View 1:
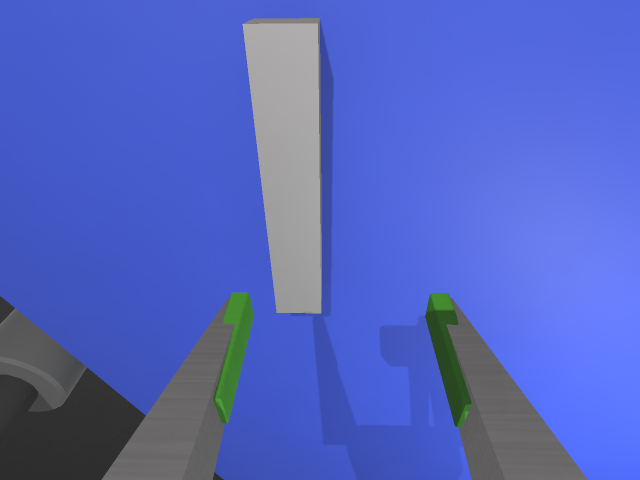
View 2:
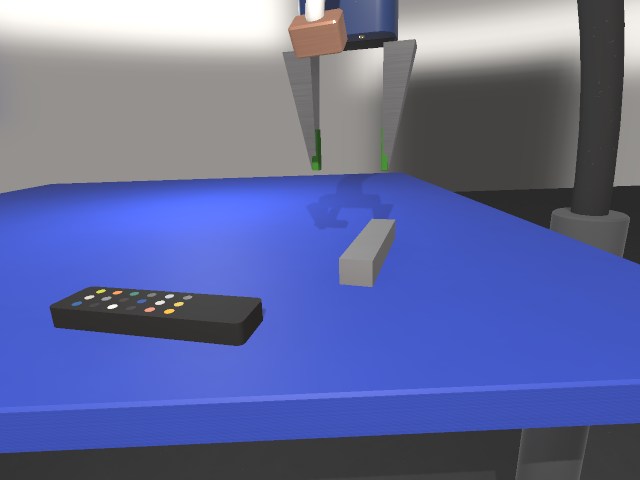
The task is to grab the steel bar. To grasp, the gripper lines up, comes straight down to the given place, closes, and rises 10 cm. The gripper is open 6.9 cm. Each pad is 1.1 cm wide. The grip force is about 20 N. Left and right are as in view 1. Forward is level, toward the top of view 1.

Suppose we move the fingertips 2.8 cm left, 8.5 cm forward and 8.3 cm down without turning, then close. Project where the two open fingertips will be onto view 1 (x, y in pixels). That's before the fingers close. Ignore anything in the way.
(202, 35) and (356, 30)

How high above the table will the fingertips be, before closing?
1.5 cm

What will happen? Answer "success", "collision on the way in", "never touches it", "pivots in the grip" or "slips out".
pivots in the grip

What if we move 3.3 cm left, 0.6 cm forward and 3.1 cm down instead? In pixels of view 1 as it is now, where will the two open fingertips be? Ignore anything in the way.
(191, 245) and (341, 244)

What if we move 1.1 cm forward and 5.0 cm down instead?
(268, 215) and (409, 214)

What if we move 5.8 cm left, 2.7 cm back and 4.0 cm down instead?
(164, 283) and (292, 283)

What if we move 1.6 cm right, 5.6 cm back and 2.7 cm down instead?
(302, 340) and (429, 340)

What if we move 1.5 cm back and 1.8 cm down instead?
(262, 299) and (412, 299)

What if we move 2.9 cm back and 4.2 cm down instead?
(272, 285) and (400, 285)

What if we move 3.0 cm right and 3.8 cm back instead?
(325, 364) and (478, 365)

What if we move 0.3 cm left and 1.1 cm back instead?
(247, 322) and (414, 323)
